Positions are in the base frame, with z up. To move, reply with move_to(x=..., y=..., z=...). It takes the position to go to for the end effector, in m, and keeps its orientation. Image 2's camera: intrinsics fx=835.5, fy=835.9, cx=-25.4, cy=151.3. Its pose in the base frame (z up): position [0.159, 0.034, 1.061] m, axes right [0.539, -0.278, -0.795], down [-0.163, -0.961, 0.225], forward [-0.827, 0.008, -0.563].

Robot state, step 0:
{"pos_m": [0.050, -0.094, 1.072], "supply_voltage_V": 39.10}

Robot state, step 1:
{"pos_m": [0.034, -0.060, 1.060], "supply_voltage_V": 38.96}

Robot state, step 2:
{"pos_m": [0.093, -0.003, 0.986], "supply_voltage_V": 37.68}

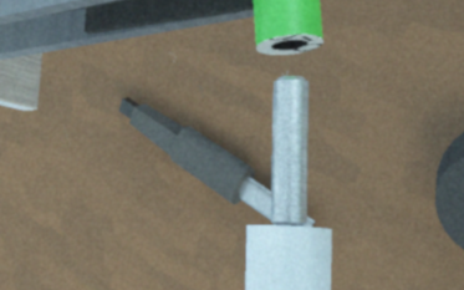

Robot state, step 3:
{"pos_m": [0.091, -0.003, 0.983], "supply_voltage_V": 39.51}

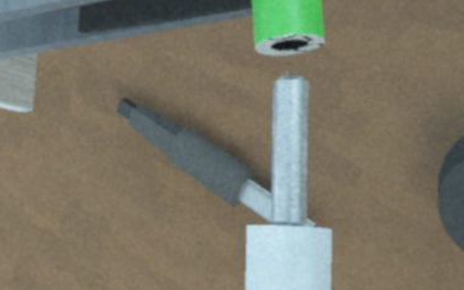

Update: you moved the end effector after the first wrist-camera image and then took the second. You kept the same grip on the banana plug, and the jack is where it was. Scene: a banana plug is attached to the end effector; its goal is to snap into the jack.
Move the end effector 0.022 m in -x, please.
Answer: move_to(x=0.069, y=-0.003, z=0.983)

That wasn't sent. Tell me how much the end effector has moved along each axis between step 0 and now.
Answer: [0.041, 0.091, -0.089]

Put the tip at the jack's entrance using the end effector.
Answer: move_to(x=0.091, y=0.001, z=0.982)
